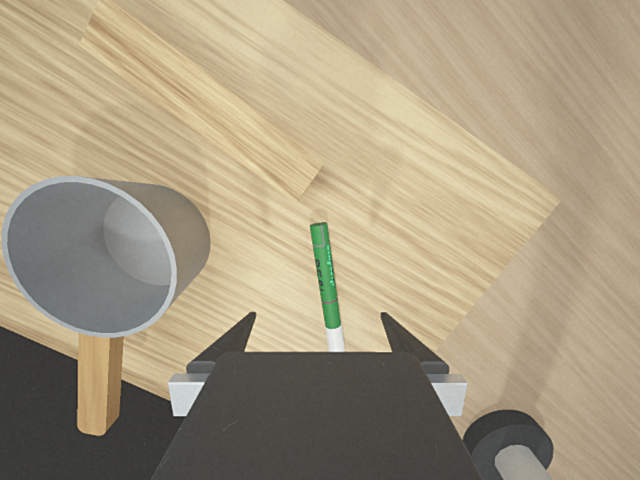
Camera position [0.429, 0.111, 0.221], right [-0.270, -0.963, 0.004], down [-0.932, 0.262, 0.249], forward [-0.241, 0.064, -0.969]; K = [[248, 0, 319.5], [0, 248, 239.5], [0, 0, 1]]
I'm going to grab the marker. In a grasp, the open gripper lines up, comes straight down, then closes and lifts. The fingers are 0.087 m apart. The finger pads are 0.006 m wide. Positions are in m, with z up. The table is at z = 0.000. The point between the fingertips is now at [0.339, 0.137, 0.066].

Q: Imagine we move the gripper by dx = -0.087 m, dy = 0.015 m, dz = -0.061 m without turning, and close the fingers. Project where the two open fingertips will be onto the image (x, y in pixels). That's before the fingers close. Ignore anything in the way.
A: [285, 358] and [369, 359]

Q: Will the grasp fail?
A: Yes.

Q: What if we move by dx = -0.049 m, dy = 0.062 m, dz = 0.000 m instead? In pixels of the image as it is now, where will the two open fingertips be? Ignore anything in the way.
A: [201, 388] and [315, 389]

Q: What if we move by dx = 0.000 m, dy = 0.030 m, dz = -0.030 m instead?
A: [230, 303] and [335, 304]

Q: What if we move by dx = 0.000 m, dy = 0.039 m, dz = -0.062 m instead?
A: [233, 289] and [324, 289]

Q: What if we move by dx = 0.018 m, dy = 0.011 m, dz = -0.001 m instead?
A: [232, 295] and [358, 295]

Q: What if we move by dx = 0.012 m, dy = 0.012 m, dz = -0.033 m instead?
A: [247, 283] and [353, 284]

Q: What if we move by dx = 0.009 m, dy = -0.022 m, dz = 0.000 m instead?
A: [283, 295] and [409, 296]

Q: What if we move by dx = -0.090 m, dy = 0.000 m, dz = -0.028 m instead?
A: [297, 384] and [394, 384]
